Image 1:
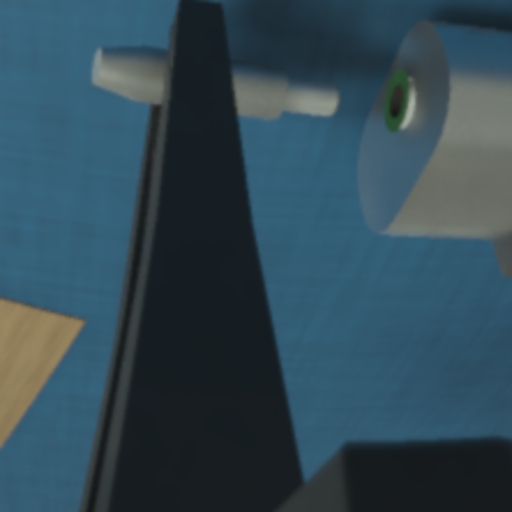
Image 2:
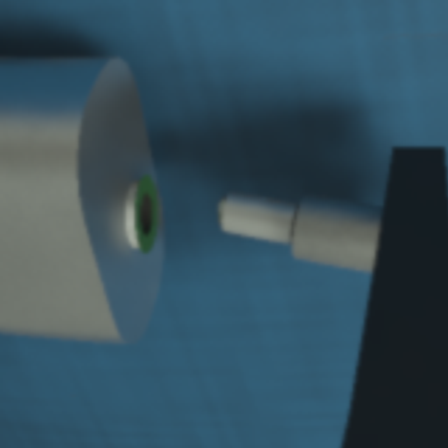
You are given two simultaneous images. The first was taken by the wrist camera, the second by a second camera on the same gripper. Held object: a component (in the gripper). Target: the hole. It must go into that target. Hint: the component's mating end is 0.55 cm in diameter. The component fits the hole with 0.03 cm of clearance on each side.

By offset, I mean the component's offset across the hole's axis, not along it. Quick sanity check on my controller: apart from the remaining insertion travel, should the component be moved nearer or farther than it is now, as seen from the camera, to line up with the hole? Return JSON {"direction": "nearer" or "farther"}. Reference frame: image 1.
{"direction": "nearer"}
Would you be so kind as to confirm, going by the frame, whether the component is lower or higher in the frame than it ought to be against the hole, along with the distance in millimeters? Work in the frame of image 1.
Lower, 1 mm
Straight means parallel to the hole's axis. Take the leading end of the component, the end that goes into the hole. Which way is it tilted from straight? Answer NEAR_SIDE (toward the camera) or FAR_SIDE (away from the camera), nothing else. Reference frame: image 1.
FAR_SIDE
